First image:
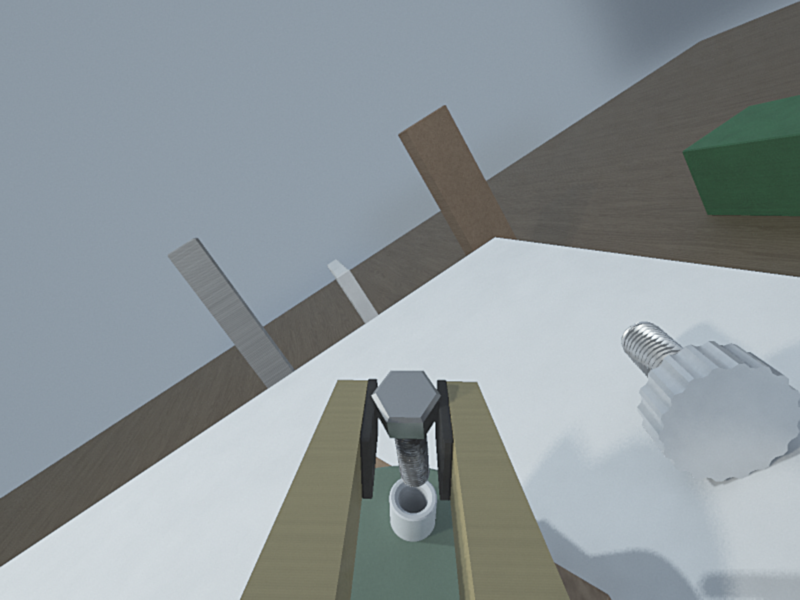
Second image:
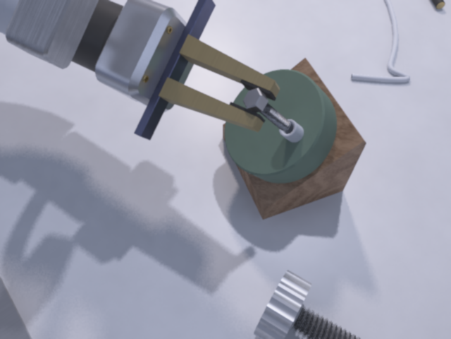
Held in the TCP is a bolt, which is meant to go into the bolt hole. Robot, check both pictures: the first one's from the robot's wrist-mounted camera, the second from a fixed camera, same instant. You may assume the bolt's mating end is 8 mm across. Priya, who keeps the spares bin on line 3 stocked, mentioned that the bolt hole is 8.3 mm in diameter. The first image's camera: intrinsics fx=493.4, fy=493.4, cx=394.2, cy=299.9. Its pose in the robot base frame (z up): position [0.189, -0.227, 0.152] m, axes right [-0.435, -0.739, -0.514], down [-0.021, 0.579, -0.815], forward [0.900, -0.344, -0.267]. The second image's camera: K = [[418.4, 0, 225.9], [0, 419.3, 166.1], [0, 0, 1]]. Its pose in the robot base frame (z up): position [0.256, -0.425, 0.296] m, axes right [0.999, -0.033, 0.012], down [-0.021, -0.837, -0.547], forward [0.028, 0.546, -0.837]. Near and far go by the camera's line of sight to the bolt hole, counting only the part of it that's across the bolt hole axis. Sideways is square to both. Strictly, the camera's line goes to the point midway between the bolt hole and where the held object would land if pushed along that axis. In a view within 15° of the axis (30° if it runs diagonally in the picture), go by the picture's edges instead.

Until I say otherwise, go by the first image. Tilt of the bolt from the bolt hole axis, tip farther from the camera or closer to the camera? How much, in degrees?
7.1° farther

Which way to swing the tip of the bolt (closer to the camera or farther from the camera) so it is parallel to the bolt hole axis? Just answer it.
Closer

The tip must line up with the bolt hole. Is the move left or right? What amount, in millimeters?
0.3 mm left

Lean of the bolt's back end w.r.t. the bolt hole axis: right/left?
Left

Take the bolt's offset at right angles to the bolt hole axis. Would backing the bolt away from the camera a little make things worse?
Yes

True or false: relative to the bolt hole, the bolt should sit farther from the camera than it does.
False
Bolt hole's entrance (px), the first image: (413, 496)
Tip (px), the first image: (415, 473)
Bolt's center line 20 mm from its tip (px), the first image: (411, 438)
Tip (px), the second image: (285, 125)
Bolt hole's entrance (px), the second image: (287, 127)
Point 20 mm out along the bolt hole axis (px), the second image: (274, 117)
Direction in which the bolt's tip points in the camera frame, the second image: [0.61, 0.35, 0.71]
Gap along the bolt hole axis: 7.7 mm
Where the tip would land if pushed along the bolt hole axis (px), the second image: (290, 129)
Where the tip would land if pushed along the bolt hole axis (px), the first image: (414, 487)
